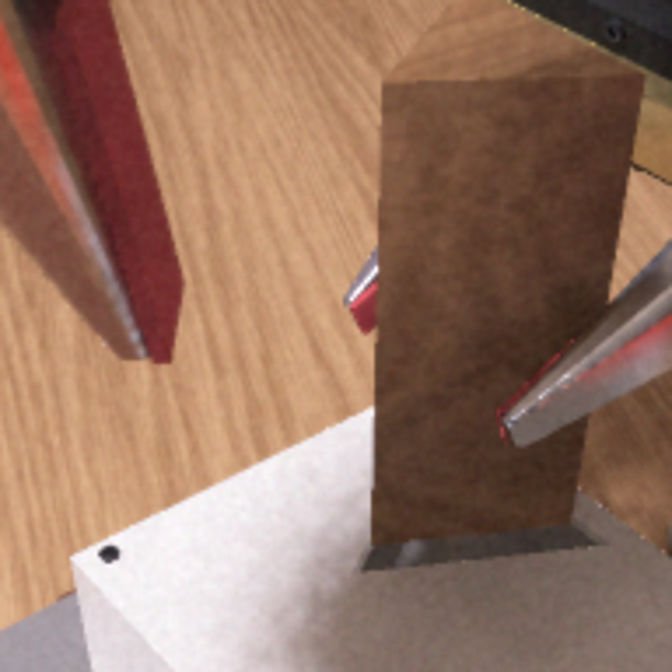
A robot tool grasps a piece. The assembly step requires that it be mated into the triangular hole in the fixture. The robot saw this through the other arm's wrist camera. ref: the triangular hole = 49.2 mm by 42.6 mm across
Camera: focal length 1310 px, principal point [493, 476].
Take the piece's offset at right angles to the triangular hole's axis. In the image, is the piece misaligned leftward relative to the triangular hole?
Yes
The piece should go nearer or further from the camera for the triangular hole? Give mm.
Further, 1.7 mm.
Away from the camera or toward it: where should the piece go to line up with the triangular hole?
Away from it
